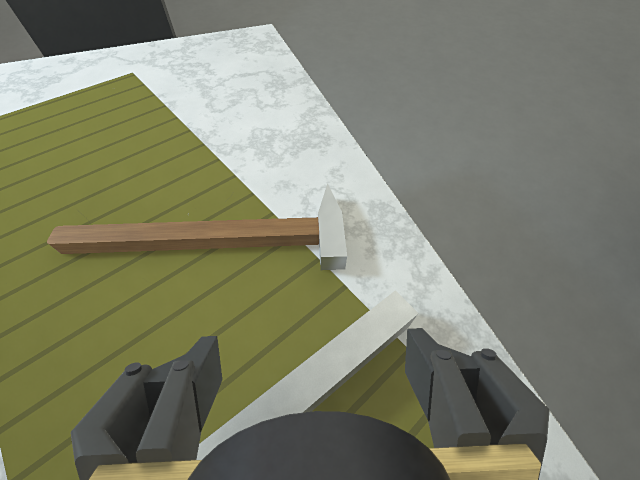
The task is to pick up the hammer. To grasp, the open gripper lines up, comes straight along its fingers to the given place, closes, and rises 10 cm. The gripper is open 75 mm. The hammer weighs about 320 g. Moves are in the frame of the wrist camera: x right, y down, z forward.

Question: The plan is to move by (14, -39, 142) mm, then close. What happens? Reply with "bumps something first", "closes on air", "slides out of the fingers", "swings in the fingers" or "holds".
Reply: holds

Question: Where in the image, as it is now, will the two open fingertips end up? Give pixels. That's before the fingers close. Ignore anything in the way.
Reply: (290, 249) and (376, 247)

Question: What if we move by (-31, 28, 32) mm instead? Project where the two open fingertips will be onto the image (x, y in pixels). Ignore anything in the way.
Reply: (178, 389) and (327, 382)

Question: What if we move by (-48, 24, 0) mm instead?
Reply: (99, 419) and (287, 410)
